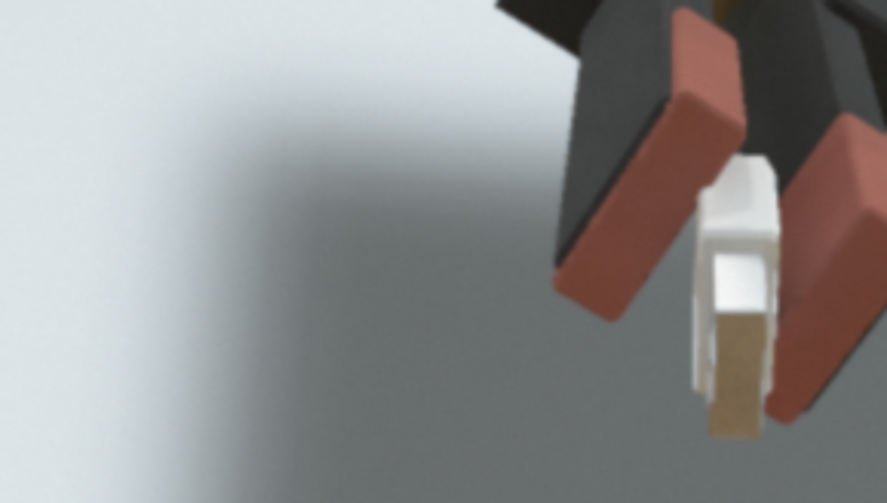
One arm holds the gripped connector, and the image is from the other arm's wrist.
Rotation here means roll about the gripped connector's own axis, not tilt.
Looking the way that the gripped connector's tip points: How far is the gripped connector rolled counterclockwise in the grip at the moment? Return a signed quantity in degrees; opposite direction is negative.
-32

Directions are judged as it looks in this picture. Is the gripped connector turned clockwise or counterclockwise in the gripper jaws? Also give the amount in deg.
counterclockwise, 32 deg

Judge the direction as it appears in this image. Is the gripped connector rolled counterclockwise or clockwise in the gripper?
counterclockwise

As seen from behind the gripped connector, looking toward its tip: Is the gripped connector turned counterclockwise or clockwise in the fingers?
clockwise
